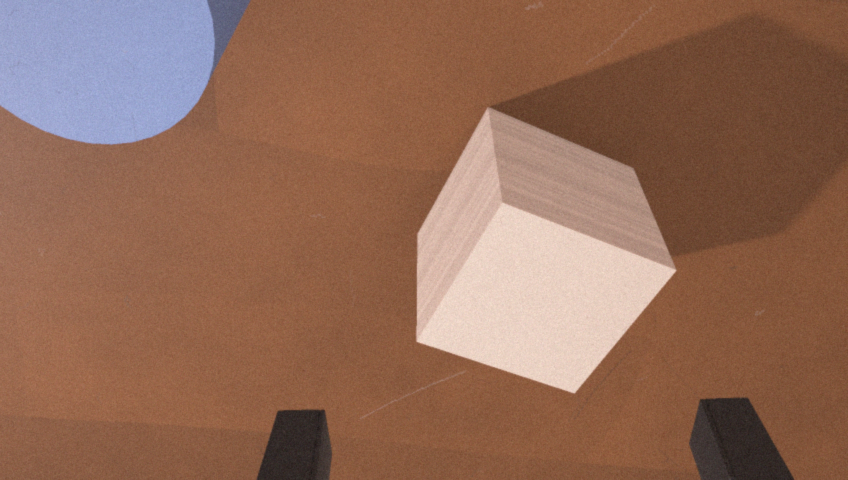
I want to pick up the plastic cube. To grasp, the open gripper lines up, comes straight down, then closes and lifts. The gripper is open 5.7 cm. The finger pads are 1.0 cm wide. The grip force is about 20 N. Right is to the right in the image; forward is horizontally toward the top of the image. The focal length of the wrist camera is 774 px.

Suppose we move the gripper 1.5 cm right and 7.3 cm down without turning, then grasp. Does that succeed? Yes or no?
No

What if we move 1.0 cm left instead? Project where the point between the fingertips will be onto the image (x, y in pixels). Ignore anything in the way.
(448, 426)

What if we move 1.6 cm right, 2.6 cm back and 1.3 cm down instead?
(580, 463)

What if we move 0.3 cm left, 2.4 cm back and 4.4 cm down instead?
(472, 342)

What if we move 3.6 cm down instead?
(493, 279)

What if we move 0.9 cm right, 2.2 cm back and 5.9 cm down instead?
(519, 291)
